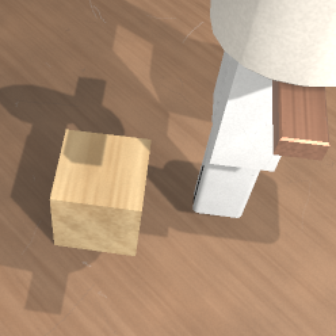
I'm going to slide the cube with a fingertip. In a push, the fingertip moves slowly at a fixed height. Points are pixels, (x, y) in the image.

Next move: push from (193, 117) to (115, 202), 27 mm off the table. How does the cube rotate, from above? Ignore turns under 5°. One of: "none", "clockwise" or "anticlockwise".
clockwise
